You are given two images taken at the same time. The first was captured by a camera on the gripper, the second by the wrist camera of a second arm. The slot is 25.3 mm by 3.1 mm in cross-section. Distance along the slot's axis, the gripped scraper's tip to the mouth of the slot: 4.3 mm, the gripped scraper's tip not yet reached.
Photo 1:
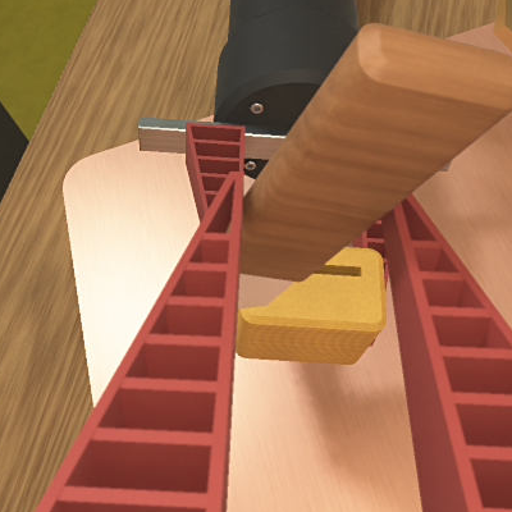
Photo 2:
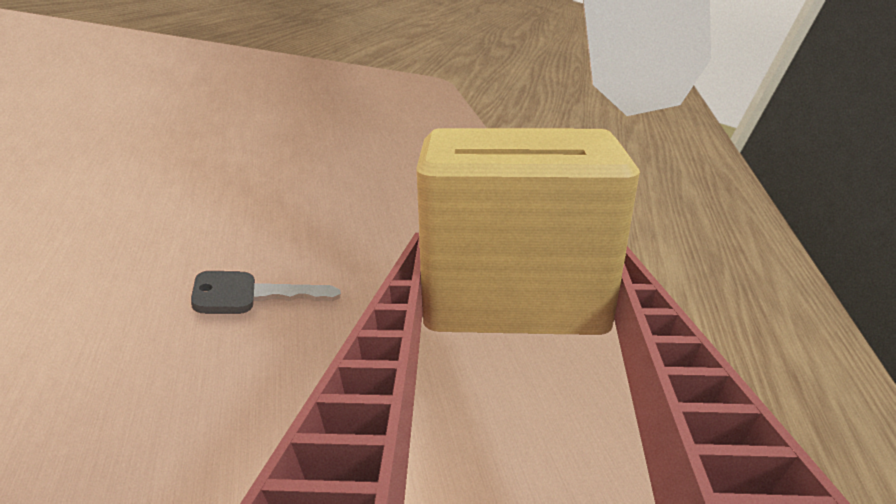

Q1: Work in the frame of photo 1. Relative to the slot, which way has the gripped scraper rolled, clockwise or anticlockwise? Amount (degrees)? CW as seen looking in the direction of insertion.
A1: 0°
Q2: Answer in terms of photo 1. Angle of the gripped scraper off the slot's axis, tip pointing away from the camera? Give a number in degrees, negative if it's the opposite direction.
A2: 1
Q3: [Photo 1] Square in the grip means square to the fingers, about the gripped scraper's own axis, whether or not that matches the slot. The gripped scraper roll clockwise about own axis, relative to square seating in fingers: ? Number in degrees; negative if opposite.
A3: 1
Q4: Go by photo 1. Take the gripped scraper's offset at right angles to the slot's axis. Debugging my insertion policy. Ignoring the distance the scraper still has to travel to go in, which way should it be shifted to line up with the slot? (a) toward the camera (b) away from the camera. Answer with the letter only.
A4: b
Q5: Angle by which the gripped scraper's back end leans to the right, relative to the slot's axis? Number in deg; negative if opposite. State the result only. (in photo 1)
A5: 13
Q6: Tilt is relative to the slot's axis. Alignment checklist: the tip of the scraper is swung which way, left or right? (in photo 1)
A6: left
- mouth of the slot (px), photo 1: (318, 269)
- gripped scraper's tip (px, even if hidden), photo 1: (216, 305)
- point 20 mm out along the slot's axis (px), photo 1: (330, 240)
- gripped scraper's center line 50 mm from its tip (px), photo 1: (274, 244)
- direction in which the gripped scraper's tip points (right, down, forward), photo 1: [-0.26, 0.41, 0.88]
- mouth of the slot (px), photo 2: (519, 151)
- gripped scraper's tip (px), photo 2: (652, 110)
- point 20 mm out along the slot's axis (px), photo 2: (525, 42)
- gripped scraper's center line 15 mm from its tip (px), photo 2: (648, 36)
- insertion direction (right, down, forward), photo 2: [0.01, 0.87, 0.49]
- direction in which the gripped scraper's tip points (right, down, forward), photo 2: [0.22, 0.88, 0.41]
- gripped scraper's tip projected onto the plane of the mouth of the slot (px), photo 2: (649, 130)
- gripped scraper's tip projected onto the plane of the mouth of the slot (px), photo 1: (216, 310)
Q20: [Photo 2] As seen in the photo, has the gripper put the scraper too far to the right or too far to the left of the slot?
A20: It has put it too far to the right.
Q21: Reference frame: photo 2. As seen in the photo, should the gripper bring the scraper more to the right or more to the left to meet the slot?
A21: It should bring it more to the left.
